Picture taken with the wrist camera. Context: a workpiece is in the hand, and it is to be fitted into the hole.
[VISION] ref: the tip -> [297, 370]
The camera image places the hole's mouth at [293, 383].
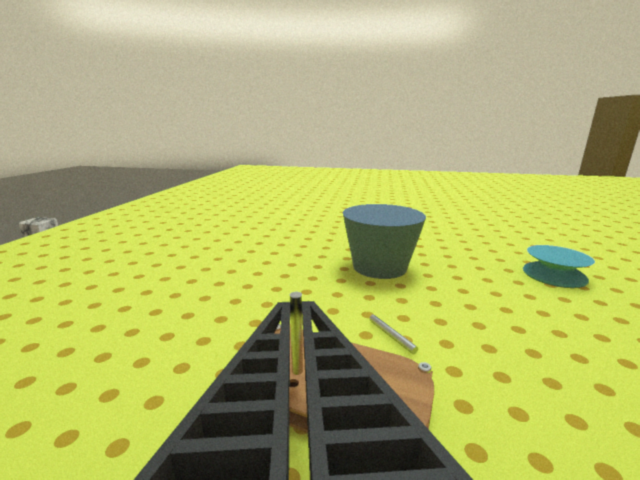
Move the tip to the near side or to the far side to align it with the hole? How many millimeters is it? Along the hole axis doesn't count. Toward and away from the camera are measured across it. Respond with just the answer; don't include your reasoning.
Far side, 2 mm

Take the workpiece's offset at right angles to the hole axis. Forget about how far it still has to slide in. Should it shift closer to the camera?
No
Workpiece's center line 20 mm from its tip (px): [296, 328]
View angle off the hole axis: 48°
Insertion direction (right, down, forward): [-0.01, 0.94, 0.34]
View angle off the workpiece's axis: 50°
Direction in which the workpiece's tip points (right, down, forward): [-0.01, 0.94, 0.34]

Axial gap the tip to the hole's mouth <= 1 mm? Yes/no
No
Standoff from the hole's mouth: 8 mm
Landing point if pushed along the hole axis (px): [297, 387]
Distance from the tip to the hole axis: 3 mm
